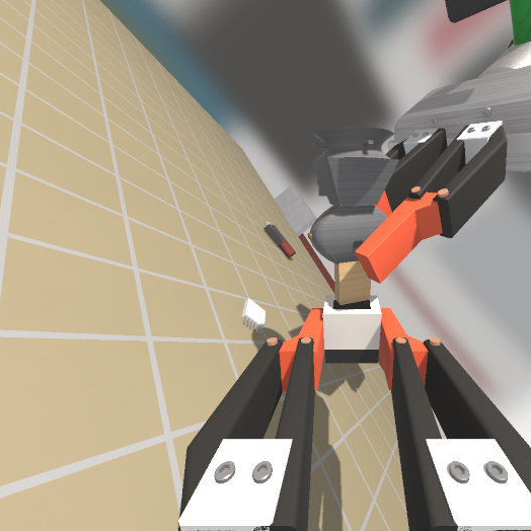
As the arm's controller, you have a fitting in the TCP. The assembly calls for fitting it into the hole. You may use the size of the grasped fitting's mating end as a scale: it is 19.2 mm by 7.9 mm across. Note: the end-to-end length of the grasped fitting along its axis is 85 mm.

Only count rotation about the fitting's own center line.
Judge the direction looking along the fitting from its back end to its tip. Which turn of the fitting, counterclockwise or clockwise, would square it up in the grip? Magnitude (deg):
counterclockwise, 18°
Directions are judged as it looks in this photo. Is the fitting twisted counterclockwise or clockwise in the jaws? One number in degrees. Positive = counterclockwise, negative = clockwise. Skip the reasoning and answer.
-18
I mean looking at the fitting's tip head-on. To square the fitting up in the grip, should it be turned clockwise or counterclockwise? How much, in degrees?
clockwise, 18°
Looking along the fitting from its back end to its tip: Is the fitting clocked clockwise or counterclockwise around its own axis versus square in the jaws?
clockwise
